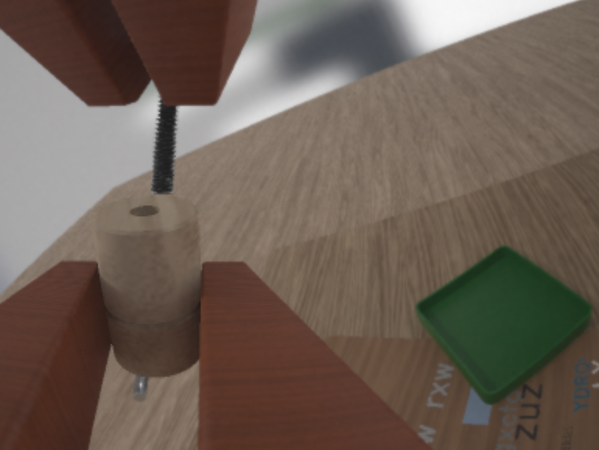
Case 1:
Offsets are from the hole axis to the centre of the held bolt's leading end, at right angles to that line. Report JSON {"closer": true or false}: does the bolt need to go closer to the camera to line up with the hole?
{"closer": false}

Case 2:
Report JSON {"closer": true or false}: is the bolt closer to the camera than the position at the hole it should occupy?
{"closer": true}

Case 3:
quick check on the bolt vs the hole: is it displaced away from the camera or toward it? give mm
toward the camera, 1.6 mm

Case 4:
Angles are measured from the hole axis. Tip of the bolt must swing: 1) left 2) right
2

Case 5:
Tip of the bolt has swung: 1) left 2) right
1

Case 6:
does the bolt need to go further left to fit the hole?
yes

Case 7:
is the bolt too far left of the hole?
no

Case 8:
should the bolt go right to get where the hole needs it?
no
